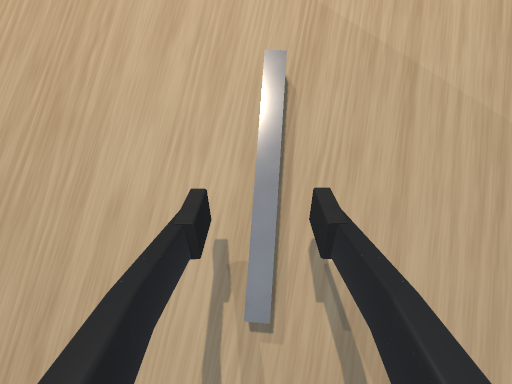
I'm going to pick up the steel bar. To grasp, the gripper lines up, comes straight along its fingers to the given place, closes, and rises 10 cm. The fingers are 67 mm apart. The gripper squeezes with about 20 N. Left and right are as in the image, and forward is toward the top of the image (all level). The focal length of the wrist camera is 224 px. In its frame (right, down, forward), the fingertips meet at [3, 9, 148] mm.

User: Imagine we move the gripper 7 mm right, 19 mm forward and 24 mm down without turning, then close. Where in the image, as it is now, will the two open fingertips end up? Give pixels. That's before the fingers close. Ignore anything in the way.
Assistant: [225, 183] and [311, 182]

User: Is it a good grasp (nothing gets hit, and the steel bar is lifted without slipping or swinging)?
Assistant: Yes

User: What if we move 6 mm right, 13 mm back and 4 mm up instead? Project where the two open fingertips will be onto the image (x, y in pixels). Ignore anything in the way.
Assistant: [217, 225] and [323, 225]

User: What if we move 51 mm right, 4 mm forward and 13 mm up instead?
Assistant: [289, 196] and [401, 195]
